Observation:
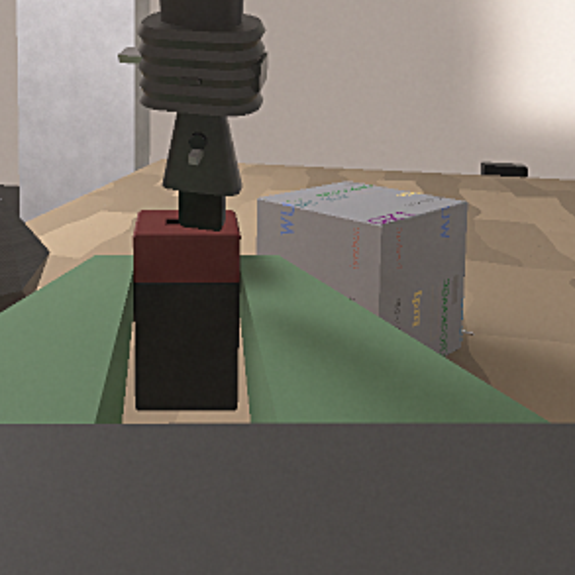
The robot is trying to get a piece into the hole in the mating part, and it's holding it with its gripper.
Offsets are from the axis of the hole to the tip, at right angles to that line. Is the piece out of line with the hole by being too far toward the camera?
Yes
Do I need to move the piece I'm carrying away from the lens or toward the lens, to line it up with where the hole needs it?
I need to move it away from the lens.
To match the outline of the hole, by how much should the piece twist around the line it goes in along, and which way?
Anticlockwise, 15°.
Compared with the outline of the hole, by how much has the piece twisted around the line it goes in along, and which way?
Clockwise, 15°.
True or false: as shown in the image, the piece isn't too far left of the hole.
True
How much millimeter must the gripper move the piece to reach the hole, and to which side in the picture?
2.3 mm to the left
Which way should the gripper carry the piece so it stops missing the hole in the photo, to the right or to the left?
It should carry it to the left.
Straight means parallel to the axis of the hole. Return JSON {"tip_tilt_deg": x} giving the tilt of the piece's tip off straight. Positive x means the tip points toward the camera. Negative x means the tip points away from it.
{"tip_tilt_deg": -12}
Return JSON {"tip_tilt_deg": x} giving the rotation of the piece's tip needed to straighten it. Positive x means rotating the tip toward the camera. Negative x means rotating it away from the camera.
{"tip_tilt_deg": 12}
